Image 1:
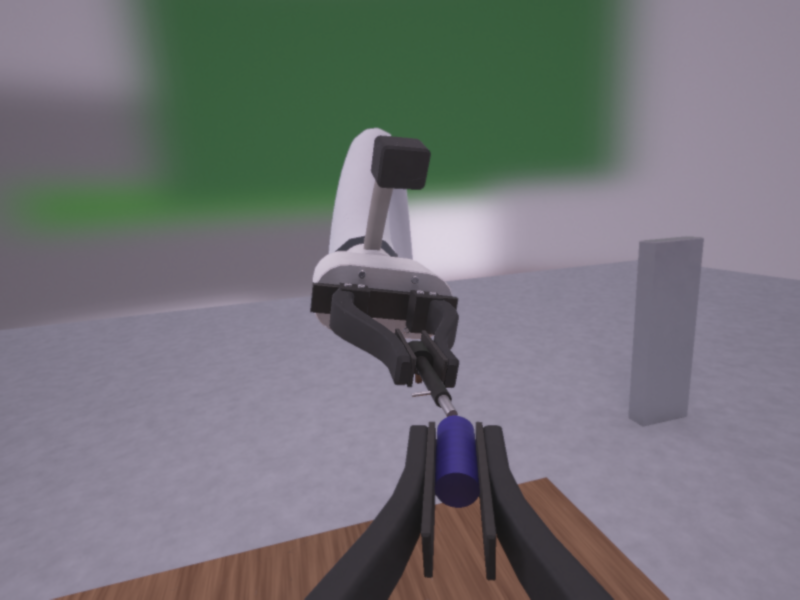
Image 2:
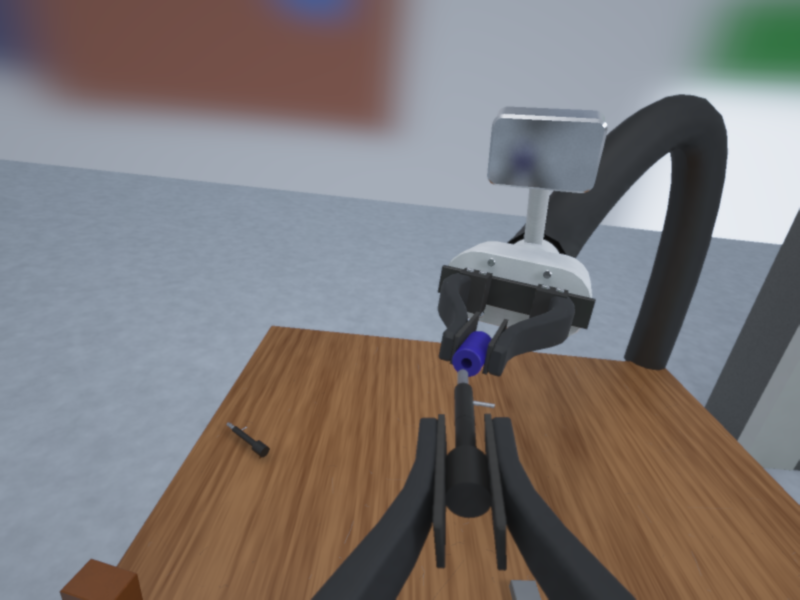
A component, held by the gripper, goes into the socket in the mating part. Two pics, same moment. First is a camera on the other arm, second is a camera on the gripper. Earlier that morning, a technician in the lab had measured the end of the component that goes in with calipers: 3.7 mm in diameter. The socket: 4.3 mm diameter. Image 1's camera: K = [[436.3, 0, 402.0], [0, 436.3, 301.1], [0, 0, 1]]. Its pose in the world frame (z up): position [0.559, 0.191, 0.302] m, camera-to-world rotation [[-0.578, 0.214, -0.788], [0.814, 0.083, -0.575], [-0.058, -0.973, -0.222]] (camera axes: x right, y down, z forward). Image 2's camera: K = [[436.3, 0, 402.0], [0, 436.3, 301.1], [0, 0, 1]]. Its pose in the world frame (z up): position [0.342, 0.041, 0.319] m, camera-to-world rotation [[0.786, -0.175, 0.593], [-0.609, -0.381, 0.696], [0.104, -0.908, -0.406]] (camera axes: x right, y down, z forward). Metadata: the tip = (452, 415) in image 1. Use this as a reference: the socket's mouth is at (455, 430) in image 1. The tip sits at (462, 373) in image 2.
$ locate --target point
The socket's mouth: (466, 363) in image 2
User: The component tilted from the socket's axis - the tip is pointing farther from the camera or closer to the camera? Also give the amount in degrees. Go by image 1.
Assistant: closer, 5.5°
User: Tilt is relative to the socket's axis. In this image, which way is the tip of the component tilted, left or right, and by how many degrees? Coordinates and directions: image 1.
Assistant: Right, 16.6 degrees
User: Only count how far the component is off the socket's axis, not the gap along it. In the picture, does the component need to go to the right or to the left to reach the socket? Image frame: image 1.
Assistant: It needs to go to the right.
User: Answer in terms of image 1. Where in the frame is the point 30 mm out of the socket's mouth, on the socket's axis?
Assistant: (454, 379)
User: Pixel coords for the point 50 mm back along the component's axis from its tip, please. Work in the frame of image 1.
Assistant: (418, 358)
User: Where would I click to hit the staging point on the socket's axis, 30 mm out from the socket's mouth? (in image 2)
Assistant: (443, 396)
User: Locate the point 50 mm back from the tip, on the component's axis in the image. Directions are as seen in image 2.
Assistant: (467, 477)
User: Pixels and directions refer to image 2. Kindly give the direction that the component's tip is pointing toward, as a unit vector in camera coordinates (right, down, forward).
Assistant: [0.11, -0.36, 0.93]
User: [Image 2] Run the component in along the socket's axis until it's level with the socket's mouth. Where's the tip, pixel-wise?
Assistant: (468, 365)
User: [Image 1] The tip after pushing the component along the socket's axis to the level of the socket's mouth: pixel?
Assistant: (452, 432)
